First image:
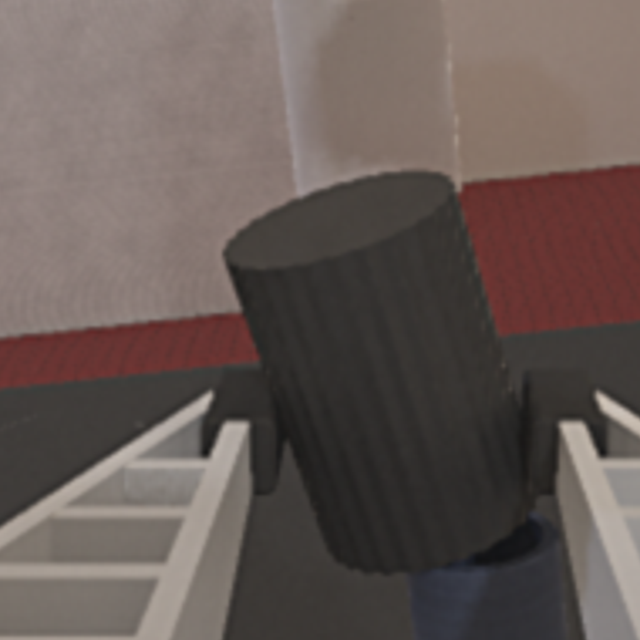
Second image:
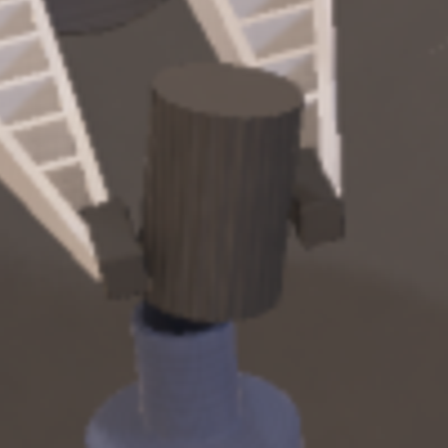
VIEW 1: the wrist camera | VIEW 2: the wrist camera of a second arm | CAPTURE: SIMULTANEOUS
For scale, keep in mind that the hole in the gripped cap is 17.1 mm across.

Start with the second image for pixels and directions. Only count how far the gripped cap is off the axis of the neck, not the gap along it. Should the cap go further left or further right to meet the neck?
left
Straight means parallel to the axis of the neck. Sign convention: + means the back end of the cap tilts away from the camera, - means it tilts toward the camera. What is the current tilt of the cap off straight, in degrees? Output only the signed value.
+5
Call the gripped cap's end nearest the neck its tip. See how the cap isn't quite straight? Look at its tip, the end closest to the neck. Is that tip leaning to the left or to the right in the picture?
Left
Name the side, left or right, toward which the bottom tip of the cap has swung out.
left
